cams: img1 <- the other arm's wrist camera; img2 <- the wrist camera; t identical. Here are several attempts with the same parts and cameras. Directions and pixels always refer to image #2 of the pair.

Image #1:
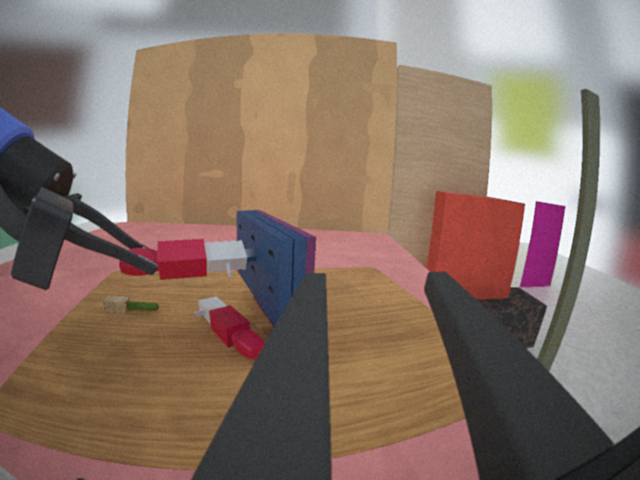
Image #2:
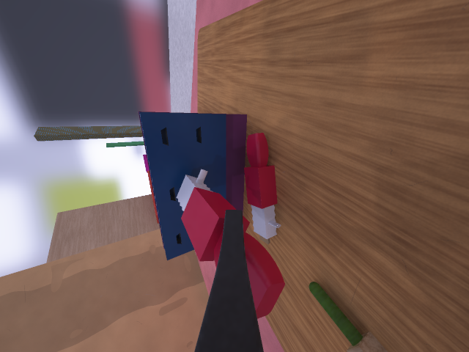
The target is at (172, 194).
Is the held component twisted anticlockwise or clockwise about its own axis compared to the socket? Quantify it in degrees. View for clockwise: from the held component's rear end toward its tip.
Clockwise, 27 degrees
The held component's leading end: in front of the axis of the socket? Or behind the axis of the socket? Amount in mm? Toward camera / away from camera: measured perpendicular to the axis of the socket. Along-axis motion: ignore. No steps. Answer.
In front, 2.8 mm
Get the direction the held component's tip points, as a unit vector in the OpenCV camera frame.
[-0.50, -0.31, 0.81]

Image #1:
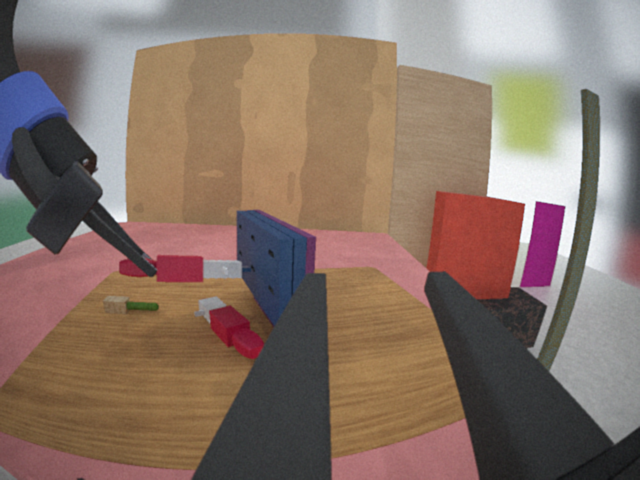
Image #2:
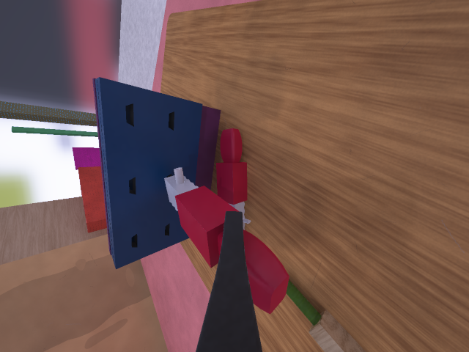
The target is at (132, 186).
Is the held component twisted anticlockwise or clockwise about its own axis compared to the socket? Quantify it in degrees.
Anticlockwise, 12 degrees
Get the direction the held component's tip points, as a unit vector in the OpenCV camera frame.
[-0.63, -0.31, 0.71]

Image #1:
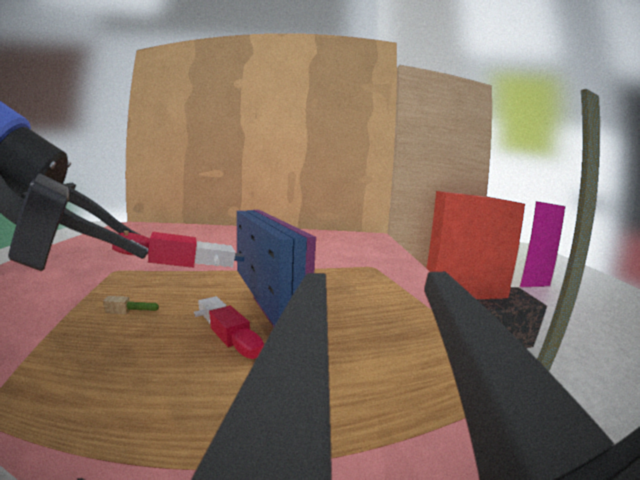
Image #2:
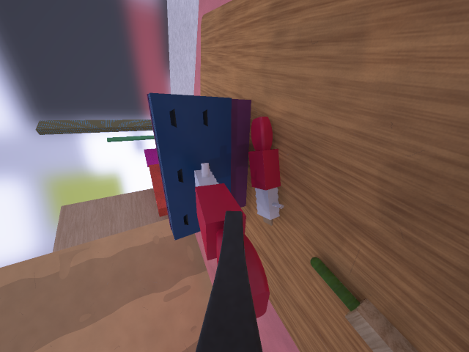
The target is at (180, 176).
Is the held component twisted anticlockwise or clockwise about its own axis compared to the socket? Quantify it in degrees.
Clockwise, 1 degree
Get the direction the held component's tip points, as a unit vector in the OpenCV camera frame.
[-0.34, -0.38, 0.86]

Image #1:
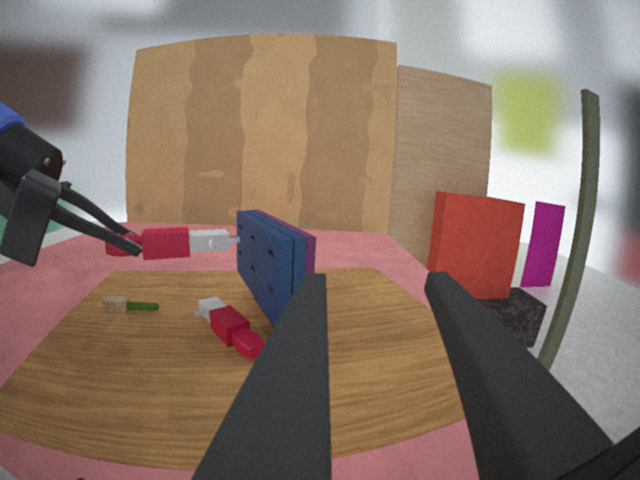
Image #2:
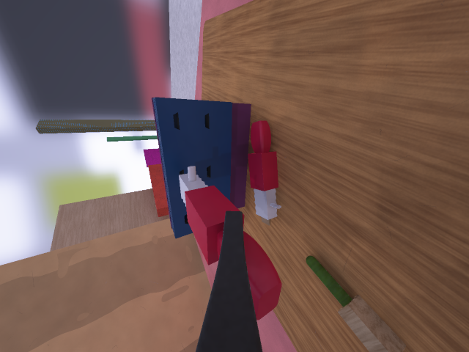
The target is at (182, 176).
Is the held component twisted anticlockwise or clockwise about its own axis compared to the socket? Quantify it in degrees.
0 degrees
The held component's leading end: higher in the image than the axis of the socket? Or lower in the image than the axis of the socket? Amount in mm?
0.0 mm
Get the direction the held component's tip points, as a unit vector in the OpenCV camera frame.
[-0.50, -0.34, 0.80]

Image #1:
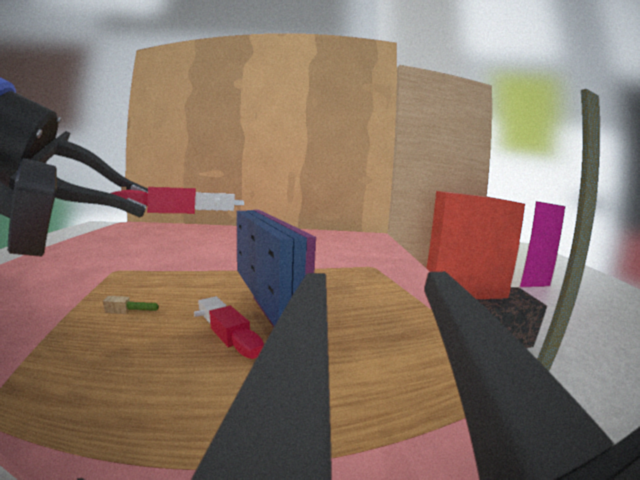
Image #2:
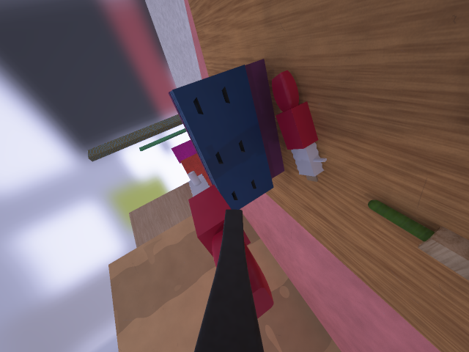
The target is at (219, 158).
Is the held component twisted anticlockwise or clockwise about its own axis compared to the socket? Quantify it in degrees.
Anticlockwise, 4 degrees
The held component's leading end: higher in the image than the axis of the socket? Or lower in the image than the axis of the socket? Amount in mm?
Lower, 17.6 mm
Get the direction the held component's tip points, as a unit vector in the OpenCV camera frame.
[-0.37, -0.32, 0.88]
